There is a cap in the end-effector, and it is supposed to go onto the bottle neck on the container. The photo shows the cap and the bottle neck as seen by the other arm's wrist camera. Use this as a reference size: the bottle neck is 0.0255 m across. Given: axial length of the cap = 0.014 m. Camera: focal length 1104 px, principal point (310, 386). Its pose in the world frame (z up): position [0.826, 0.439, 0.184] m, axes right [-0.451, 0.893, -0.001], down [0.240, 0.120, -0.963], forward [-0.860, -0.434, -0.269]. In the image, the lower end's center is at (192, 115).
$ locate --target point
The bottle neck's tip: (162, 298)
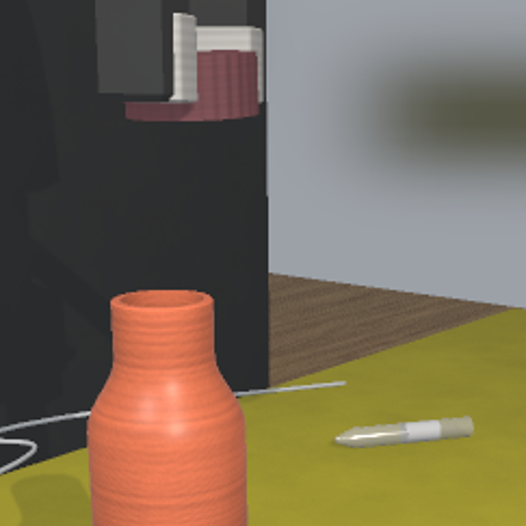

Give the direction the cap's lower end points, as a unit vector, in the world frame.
[-0.06, -0.01, -1.00]
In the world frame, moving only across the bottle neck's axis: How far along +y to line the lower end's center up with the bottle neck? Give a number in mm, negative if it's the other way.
-8.6
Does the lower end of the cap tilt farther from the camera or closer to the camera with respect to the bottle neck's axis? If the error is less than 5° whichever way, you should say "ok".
ok
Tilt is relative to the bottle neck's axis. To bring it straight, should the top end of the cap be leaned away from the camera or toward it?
Lean it 3 degrees away from the camera.
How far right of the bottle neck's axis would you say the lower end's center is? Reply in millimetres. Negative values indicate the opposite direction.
8.9
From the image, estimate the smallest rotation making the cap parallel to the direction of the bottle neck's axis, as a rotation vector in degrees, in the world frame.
[1, -3, 0]
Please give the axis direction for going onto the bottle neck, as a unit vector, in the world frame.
[0.00, 0.00, -1.00]
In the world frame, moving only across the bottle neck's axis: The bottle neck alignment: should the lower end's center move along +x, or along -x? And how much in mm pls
3.1 mm +x
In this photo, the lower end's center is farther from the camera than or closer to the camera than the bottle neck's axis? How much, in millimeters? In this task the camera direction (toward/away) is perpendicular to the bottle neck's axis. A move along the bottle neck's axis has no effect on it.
Can't tell exactly from this view: probably between 7.0 mm closer and 5.0 mm farther. A closer look or another angle would help.
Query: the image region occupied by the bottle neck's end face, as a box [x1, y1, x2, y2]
[112, 289, 211, 308]
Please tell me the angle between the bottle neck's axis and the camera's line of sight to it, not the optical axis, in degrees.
79
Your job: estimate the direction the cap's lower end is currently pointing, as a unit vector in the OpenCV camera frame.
[0.02, 0.95, 0.32]
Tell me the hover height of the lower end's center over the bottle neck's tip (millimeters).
44.6
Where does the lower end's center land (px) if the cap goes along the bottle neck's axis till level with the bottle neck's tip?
(198, 299)
